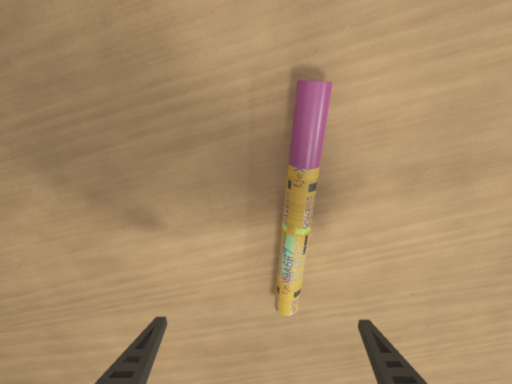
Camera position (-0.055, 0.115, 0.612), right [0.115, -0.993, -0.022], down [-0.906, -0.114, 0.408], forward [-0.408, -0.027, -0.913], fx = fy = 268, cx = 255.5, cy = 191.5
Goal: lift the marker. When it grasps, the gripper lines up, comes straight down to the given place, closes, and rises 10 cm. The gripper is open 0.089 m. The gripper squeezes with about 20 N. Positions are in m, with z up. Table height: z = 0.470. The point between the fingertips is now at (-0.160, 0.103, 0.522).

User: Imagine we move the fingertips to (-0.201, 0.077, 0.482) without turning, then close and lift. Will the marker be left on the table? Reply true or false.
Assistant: true

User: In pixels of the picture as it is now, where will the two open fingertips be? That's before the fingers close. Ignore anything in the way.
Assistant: (226, 317) and (360, 318)

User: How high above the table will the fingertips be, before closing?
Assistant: 0.012 m
